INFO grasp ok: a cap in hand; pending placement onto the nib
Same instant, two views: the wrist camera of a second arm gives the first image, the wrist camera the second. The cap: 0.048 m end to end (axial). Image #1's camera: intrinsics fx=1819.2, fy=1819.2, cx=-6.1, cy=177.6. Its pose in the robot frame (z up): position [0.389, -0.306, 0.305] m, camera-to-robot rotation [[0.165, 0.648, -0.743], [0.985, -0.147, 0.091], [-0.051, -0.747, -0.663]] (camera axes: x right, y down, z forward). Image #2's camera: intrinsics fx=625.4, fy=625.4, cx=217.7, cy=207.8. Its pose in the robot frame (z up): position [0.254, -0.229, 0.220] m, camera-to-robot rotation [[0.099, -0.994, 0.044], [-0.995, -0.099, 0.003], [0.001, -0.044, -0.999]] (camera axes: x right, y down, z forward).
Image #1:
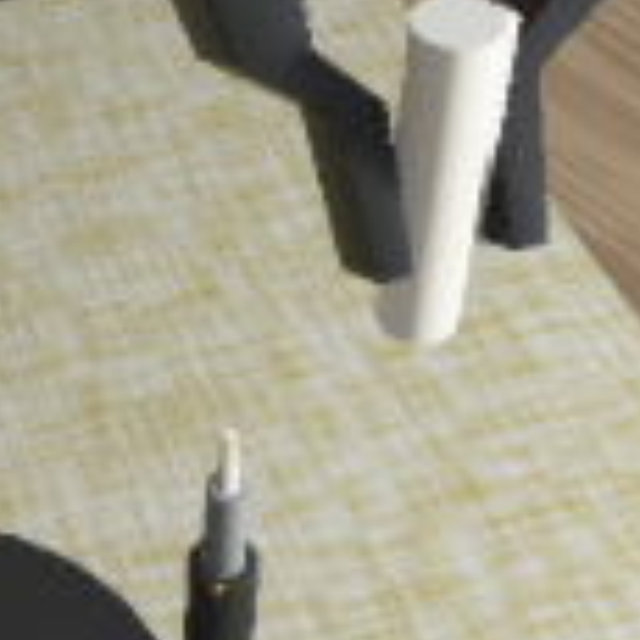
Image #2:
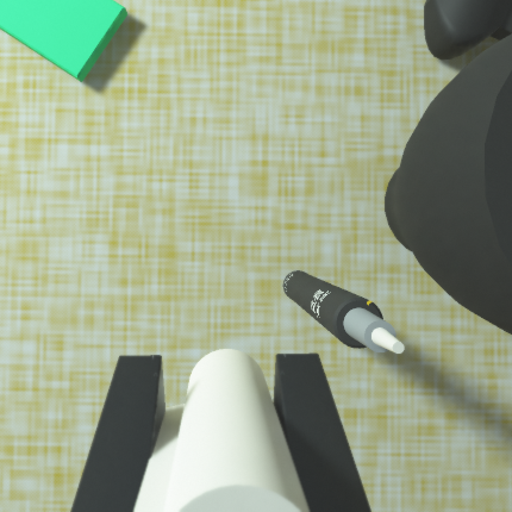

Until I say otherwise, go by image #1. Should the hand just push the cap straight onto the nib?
Not yet. Move the cap 0.0221 m left and 0.0155 m toward the camera. Then push it straight on.
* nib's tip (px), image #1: (229, 433)
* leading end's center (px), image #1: (414, 315)
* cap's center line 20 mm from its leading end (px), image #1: (431, 202)
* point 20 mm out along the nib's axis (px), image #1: (235, 327)
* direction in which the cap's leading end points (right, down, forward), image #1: [0.05, 0.75, 0.66]
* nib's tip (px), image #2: (398, 347)
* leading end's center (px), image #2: (227, 387)
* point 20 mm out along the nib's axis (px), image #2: (445, 376)
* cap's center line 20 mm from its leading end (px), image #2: (230, 432)
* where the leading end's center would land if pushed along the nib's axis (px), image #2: (226, 372)
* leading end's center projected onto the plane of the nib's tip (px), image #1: (407, 366)
